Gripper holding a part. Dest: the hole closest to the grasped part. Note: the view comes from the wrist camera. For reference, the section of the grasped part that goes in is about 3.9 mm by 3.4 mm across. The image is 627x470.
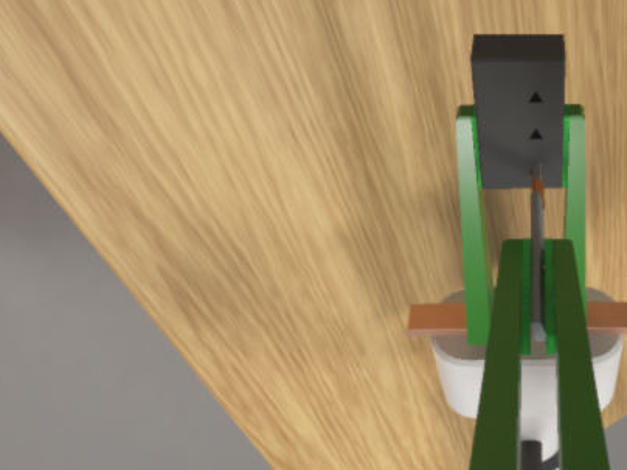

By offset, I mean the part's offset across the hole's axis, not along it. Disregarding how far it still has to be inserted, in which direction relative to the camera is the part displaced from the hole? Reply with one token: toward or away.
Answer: away
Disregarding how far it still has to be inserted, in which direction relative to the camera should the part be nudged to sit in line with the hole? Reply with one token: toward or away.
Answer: toward
